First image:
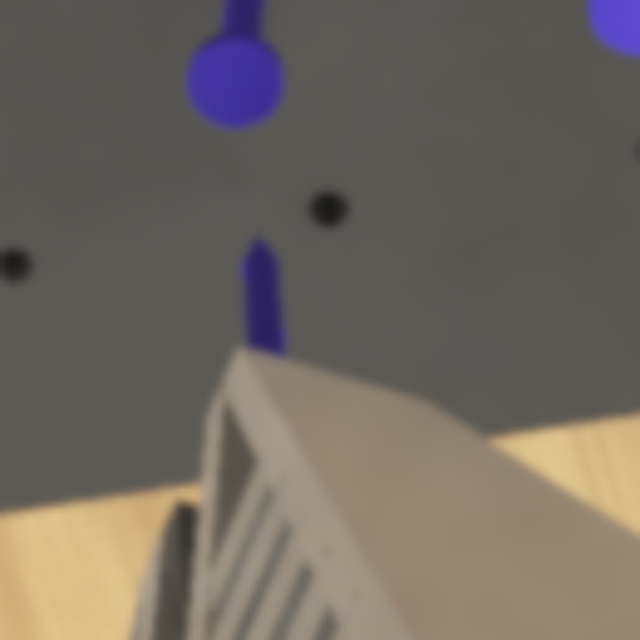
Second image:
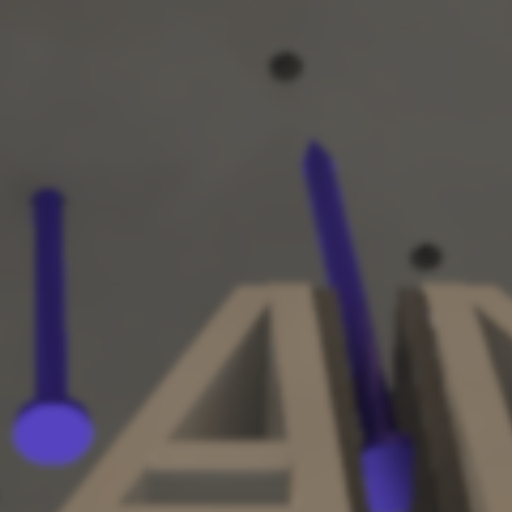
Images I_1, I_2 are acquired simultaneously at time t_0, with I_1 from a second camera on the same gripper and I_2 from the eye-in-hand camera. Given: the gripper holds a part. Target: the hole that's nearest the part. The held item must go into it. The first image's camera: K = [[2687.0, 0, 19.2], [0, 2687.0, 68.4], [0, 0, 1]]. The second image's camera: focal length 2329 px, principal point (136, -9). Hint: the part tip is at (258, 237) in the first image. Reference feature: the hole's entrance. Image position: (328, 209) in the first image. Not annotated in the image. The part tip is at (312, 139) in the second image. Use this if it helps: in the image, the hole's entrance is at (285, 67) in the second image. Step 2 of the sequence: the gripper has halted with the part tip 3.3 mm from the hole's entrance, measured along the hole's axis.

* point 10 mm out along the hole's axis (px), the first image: (325, 293)
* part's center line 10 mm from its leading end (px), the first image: (264, 329)
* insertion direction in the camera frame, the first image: [0.12, -0.40, 0.91]
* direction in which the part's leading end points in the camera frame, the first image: [0.05, -0.43, 0.90]
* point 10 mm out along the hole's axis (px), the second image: (302, 153)
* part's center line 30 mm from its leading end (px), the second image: (376, 416)
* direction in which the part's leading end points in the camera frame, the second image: [-0.04, -0.43, 0.90]
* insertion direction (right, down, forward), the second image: [-0.05, -0.50, 0.87]
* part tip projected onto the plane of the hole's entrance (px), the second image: (306, 112)
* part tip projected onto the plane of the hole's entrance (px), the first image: (260, 211)
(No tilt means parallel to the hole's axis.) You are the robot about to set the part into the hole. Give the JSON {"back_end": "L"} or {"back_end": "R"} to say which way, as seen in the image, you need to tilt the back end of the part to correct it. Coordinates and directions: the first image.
{"back_end": "L"}
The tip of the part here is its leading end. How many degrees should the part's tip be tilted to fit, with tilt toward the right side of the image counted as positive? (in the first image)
4°
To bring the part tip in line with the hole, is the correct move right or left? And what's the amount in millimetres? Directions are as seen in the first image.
right, 3.8 mm
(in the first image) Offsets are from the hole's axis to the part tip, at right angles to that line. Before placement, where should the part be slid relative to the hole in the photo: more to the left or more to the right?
It should be slid more to the right.
